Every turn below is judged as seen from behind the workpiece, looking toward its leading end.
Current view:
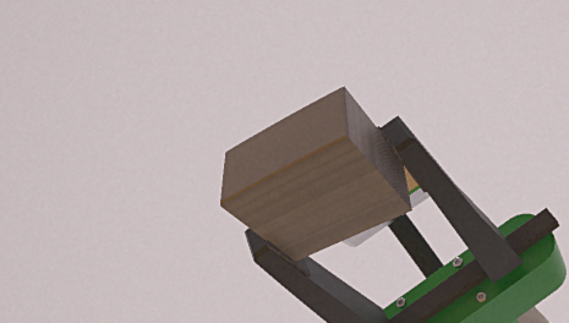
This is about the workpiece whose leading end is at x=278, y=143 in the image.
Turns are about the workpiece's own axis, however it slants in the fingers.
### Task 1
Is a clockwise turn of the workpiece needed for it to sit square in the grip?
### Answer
Yes
